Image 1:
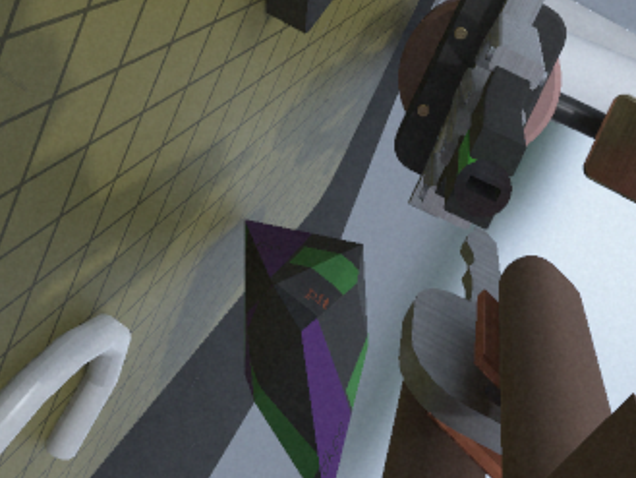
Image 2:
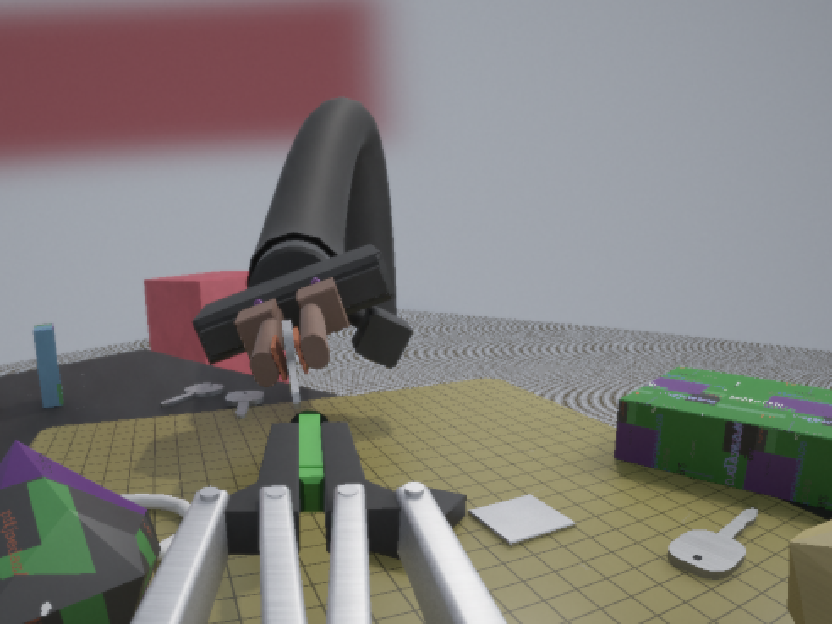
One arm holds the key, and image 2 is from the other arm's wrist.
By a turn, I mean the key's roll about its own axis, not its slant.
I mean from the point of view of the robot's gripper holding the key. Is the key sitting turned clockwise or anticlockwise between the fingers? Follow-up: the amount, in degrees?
14.4° anticlockwise
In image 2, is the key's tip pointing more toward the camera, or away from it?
toward
